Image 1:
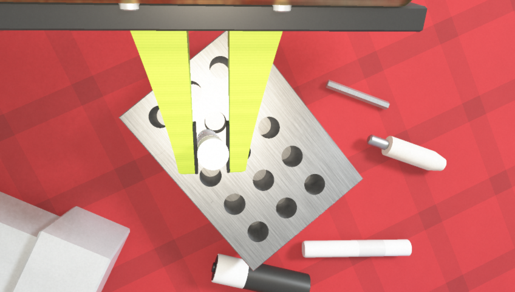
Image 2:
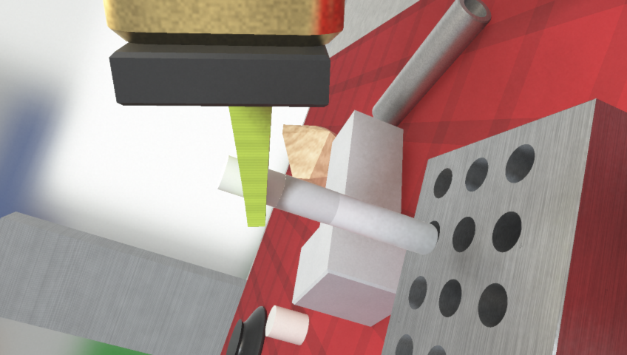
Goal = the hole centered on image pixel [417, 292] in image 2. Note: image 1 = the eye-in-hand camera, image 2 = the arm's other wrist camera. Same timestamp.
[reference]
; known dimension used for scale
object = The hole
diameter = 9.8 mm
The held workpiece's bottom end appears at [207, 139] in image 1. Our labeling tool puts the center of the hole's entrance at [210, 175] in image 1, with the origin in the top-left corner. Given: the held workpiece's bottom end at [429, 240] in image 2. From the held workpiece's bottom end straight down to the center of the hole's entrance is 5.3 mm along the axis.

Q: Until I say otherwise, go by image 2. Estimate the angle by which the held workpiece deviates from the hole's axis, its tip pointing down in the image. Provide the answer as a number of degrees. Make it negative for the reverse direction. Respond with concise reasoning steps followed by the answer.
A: Tip at [429, 240]
50 mm back along its center line: [256, 183]
If it were straight, that would be at [256, 180]
The difference has a component of 3.1 px down in the image
At about 4.02 px/mm, that's 3.1 / 4.02 = 0.8 mm
Its tail end leans asin(0.8 / 50) = 1° that way, so its tip points up in the image
Answer: -1

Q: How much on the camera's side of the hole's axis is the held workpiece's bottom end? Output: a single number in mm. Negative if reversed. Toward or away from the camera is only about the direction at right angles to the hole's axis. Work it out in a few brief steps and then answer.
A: Tip at [429, 240], hole at [417, 292]
Gap along the axis ≈ 5.3 mm
Pushed straight in, it lands at [446, 246]
Its miss has a component of 14.1 px closer to the camera
Scale that way ≈ 1.81 px/mm
Offset = 14.1 / 1.81 = 7.8 mm
Answer: 7.8

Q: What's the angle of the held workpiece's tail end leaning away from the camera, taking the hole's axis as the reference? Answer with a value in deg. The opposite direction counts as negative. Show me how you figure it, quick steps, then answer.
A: If it were straight, the held workpiece would be seen about 62° from end-on
It's seen about 60° from end-on
Its tail end leans 62 - 60 = 2° closer to the camera, so its tip points farther from the camera
Answer: -2

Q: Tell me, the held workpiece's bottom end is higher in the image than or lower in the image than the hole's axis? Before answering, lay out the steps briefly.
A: Tip at [429, 240], hole at [417, 292]
Gap along the axis ≈ 5.3 mm
Pushed straight in, it lands at [446, 246]
Its miss has a component of 53.2 px up in the image
Scale that way ≈ 3.56 px/mm
Offset = 53.2 / 3.56 = 14.9 mm
Answer: higher
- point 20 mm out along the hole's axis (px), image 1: [210, 184]
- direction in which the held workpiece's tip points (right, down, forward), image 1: [-0.16, -0.09, 0.98]
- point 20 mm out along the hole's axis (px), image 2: [355, 272]
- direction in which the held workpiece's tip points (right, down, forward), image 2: [0.91, 0.31, 0.25]
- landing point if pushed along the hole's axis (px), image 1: [207, 138]

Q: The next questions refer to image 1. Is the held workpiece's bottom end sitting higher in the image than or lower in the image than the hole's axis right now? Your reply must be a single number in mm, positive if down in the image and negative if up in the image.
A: -16.8

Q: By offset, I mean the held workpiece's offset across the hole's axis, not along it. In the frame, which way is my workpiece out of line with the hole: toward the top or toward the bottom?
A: top

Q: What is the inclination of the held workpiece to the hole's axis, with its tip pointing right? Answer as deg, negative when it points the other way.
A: -2

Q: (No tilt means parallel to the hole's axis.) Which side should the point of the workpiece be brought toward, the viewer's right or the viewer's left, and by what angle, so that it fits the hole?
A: The viewer's right, 2°
